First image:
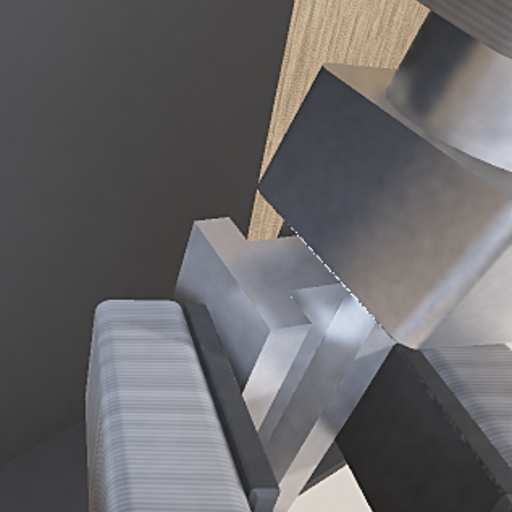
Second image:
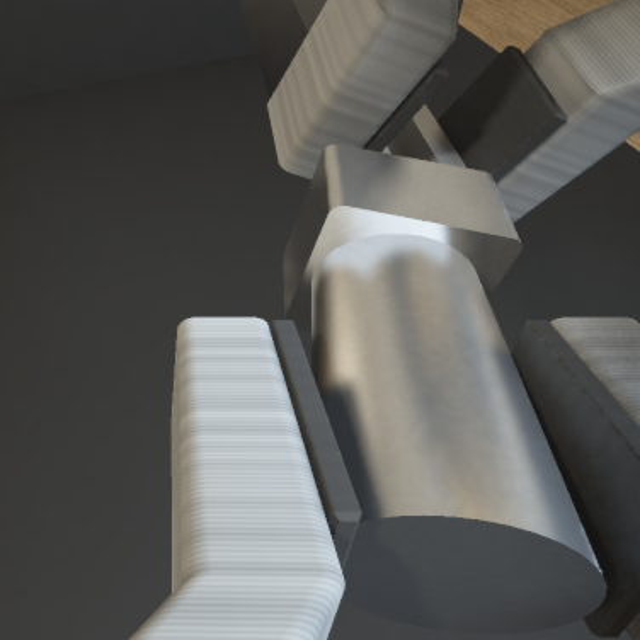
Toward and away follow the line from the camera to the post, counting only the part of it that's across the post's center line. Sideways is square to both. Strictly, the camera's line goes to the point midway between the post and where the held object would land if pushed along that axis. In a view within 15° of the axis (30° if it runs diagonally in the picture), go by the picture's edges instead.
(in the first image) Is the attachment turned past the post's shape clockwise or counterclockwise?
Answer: counterclockwise
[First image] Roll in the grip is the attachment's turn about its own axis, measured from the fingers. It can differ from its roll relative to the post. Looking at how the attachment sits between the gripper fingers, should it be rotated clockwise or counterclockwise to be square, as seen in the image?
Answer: Counterclockwise
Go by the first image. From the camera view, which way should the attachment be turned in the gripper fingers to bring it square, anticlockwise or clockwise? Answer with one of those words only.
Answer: anticlockwise
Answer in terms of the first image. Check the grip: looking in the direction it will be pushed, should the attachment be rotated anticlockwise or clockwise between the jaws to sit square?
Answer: It should be rotated anticlockwise between the jaws.
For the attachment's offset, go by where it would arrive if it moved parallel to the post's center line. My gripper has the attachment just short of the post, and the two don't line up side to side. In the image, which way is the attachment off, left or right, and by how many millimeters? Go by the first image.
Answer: Right, 8.3 mm
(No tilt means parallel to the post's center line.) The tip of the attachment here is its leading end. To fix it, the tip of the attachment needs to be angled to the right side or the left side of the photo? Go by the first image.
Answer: It needs to be angled to the right side.
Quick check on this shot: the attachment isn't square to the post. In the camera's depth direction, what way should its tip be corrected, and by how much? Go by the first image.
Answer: Away from the camera, 7.2°
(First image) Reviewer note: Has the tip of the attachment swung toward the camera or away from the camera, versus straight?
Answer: The tip has swung 7.2° toward the camera.
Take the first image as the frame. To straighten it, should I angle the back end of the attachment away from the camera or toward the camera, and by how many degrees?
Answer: Toward the camera, 7.2 degrees
